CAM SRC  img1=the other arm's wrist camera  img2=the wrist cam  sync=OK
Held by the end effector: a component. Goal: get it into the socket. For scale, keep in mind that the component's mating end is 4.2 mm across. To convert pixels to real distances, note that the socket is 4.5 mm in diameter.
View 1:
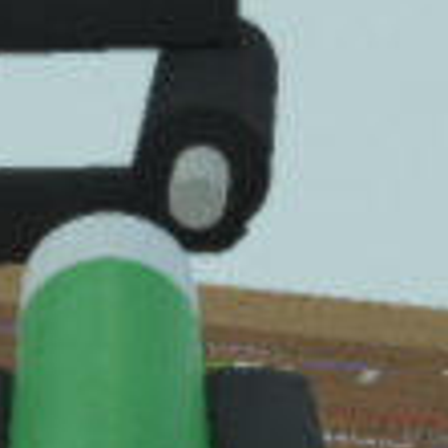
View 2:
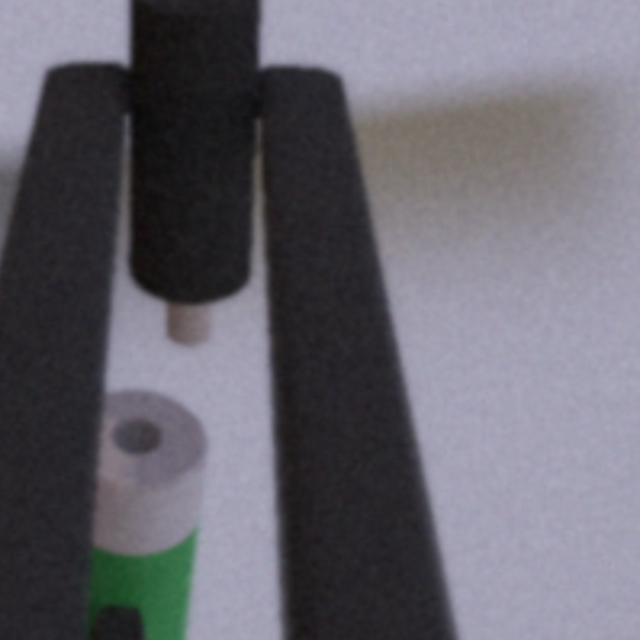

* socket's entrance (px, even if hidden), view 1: x=108, y=292
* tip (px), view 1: x=196, y=202
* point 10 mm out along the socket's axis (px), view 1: x=108, y=234
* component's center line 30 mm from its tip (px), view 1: x=215, y=83
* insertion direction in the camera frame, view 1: [0.00, 0.42, -0.91]
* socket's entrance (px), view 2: x=136, y=436
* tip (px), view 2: x=188, y=333
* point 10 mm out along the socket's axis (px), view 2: x=144, y=346
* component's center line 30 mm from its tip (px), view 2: x=194, y=24
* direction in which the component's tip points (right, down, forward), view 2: [0.00, 0.90, 0.43]
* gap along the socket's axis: 6.2 mm
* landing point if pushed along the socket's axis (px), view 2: x=183, y=386
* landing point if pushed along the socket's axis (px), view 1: x=199, y=237
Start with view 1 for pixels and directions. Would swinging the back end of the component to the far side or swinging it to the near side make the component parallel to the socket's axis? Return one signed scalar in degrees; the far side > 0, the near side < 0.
-4
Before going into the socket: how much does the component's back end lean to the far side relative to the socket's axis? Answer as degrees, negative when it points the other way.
4
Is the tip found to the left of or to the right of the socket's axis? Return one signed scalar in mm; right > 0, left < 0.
6.6
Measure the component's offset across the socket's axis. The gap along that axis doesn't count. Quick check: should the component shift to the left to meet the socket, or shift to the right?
It should shift to the left.
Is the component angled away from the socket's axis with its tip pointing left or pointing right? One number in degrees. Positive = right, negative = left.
-5
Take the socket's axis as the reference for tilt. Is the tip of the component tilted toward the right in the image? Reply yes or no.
no
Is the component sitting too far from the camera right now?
No
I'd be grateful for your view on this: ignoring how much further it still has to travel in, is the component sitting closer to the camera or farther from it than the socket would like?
closer
